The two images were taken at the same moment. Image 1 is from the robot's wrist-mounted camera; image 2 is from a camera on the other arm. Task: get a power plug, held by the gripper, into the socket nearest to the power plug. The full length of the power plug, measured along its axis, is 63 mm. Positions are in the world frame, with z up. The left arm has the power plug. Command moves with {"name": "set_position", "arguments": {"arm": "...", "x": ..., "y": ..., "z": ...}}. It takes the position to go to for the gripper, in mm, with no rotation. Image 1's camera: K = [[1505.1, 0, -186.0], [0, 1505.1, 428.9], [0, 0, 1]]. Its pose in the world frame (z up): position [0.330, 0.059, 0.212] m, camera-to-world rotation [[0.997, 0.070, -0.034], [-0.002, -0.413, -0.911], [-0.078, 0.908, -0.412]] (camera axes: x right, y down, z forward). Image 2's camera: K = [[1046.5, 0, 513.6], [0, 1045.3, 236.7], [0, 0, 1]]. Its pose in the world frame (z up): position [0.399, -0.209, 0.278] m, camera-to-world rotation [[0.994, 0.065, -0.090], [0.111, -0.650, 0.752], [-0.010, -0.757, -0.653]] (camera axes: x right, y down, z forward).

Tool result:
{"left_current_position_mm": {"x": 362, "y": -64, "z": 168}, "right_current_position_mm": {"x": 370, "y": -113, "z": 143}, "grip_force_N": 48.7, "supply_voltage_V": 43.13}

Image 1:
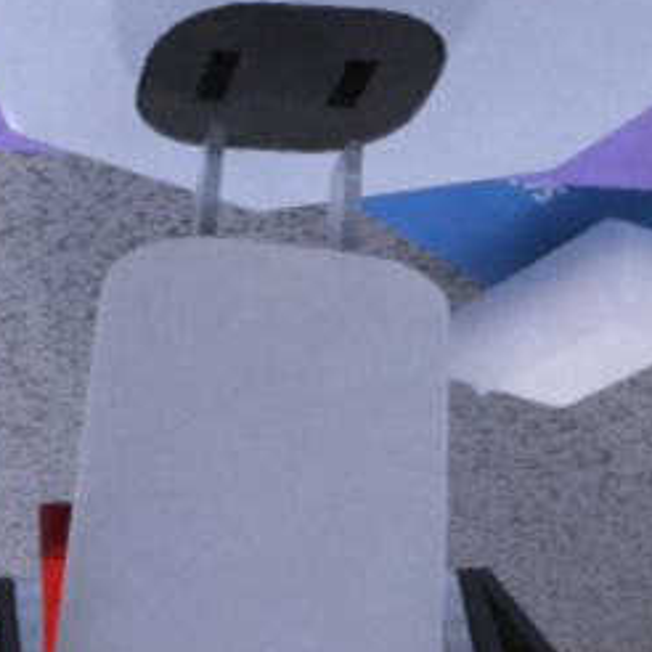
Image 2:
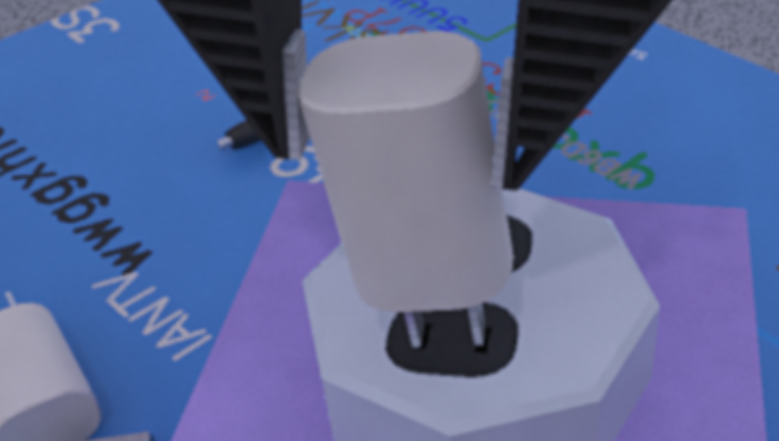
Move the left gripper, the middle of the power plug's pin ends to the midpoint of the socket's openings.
{"name": "set_position", "arguments": {"arm": "left", "x": 362, "y": -60, "z": 163}}
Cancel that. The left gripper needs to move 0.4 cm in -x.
{"name": "set_position", "arguments": {"arm": "left", "x": 358, "y": -64, "z": 168}}
